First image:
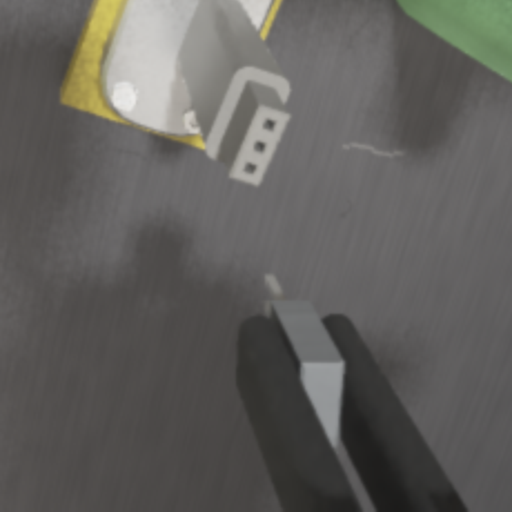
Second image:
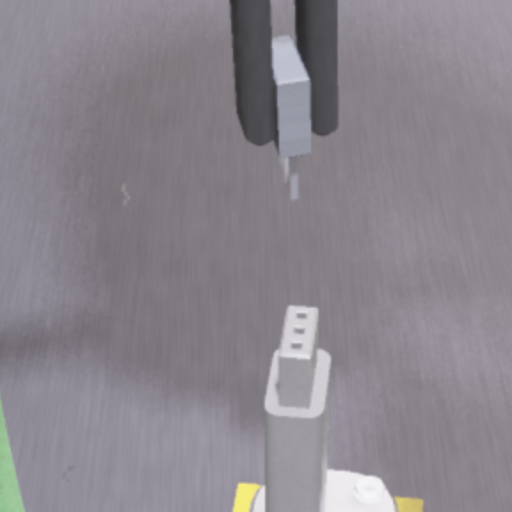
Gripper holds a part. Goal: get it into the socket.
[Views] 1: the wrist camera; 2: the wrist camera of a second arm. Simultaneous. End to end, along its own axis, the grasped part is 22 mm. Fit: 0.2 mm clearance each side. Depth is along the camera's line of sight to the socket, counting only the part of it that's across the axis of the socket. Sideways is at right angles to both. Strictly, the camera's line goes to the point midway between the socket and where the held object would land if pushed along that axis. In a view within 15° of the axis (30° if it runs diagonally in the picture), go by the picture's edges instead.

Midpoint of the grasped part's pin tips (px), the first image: [267, 303]
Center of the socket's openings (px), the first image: [259, 147]
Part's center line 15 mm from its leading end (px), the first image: [302, 375]
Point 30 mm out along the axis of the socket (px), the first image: [312, 269]
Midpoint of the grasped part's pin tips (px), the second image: [288, 183]
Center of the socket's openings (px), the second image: [299, 329]
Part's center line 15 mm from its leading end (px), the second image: [285, 97]
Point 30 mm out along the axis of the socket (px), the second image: [301, 152]
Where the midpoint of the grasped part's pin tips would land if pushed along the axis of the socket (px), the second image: [287, 273]
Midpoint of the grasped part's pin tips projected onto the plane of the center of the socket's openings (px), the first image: [244, 235]
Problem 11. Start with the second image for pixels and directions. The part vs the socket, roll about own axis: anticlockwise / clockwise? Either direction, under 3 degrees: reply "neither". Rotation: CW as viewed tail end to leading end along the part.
Anticlockwise
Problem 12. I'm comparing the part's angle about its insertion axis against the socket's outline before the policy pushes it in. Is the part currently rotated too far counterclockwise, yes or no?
Yes.
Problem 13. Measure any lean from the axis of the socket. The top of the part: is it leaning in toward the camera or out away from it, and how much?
In toward the camera, 4.5 degrees
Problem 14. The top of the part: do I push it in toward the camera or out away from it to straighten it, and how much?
Out away from the camera, 4.5 degrees
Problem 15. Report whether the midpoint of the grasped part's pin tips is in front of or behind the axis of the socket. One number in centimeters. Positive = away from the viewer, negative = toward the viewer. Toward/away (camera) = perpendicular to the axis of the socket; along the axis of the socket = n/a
1.37
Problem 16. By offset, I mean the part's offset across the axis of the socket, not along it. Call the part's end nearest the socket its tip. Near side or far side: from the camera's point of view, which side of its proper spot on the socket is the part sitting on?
Far side
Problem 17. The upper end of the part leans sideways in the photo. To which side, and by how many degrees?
Left, 2.1°
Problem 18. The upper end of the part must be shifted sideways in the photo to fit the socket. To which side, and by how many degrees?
Right, 2.1°
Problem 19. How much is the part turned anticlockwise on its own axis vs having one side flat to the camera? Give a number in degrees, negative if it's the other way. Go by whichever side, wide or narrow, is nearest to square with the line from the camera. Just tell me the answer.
11.2
